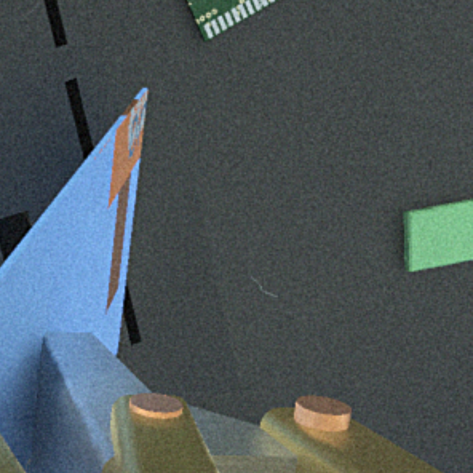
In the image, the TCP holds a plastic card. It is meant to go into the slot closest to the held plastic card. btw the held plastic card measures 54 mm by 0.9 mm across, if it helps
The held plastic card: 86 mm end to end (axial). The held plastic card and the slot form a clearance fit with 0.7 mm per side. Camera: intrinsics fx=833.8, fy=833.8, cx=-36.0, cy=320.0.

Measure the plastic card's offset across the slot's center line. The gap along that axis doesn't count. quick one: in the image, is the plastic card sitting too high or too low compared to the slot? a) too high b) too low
b
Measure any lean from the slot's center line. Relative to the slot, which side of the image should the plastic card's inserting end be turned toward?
Left
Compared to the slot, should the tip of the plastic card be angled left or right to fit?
Left.
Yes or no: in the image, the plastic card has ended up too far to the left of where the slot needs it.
No
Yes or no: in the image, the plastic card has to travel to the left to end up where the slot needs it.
Yes
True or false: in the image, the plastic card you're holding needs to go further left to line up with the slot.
True
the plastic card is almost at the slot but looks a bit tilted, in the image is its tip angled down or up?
its tip is angled up.
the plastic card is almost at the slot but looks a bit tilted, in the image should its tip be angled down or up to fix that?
its tip should be angled down.
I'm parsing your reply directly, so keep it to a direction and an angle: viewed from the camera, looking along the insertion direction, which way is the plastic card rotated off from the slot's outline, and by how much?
clockwise 19°
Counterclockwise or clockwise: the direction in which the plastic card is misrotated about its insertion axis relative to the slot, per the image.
clockwise
